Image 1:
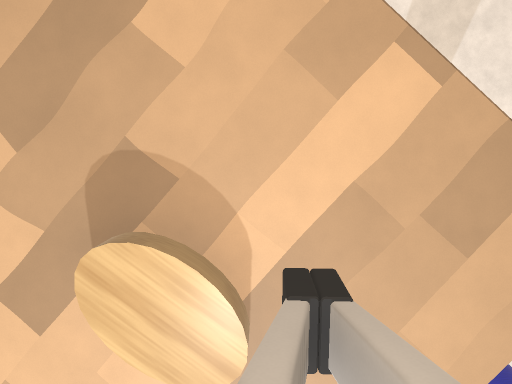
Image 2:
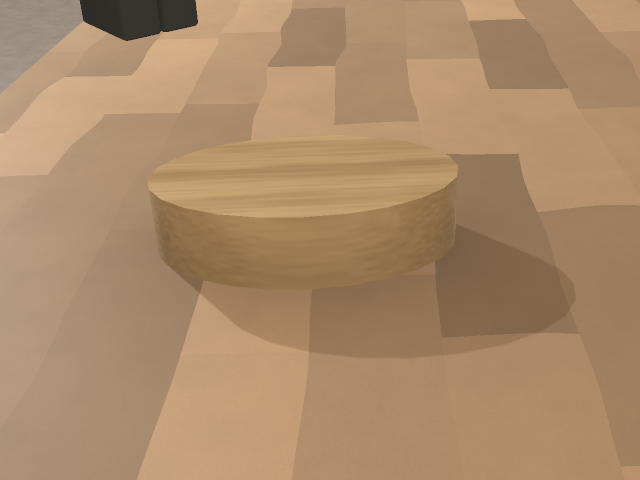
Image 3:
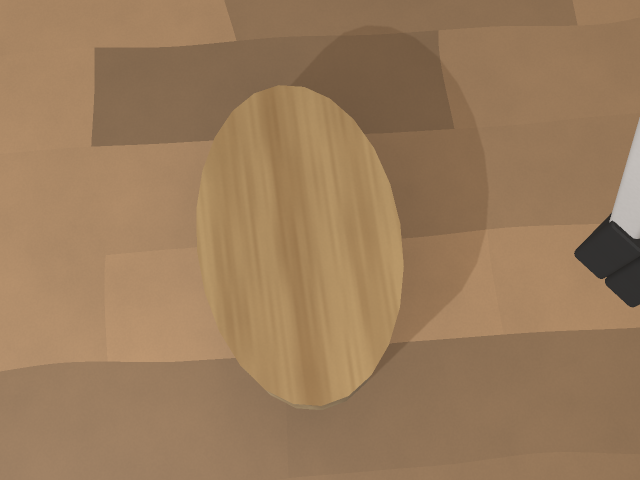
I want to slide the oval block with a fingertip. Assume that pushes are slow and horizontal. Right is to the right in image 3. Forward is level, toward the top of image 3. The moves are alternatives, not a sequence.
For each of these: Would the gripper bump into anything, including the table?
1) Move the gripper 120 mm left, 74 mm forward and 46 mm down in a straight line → No.
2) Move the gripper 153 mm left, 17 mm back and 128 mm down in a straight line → Yes.
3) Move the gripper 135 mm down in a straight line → Yes.
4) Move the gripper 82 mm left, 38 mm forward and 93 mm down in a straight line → Yes.
